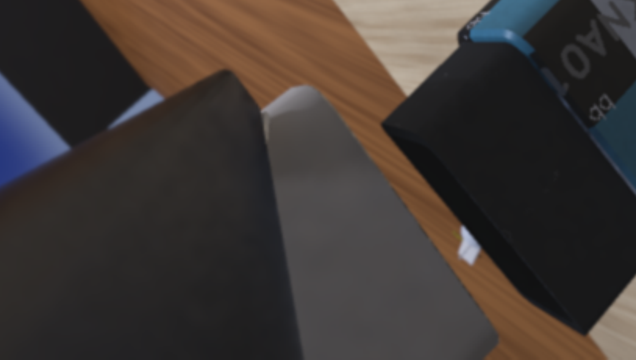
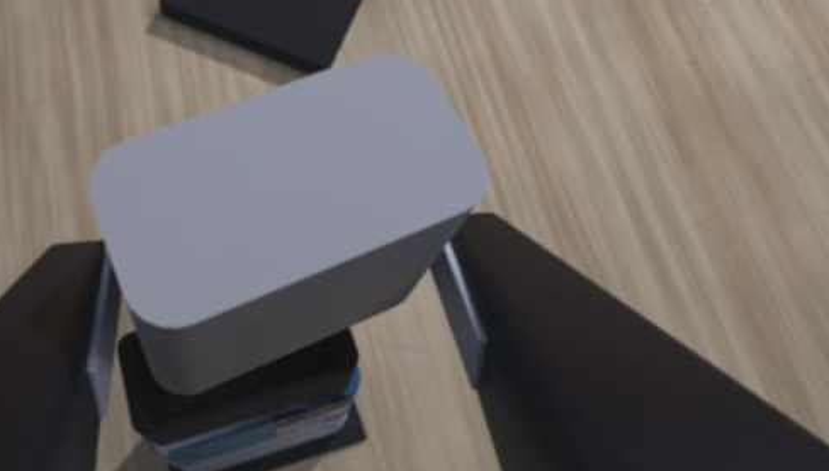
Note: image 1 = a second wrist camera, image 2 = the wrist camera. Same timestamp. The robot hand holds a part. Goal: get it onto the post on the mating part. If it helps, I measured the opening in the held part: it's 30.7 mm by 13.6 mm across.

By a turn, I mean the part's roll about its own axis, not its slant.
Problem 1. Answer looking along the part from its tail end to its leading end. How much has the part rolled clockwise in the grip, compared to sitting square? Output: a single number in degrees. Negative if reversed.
-19
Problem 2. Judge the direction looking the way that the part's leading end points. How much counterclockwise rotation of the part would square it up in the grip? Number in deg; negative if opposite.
-19
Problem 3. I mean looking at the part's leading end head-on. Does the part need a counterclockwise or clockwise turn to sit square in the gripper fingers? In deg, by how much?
19° counterclockwise
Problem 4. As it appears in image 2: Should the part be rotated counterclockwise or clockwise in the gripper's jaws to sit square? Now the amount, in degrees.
19° clockwise
